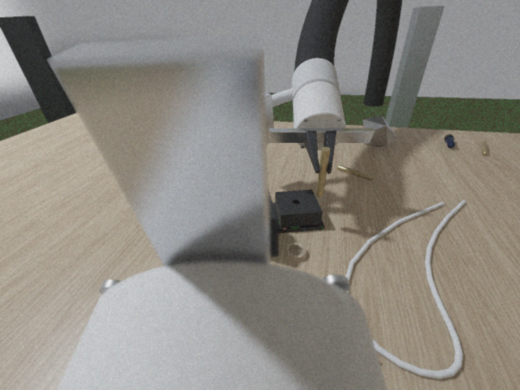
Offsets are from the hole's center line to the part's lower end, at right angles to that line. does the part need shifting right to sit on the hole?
no
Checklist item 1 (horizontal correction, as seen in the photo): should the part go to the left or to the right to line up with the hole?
Left
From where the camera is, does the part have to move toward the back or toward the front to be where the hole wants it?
back
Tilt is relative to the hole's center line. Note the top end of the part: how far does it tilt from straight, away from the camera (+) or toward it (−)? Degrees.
-5.2°
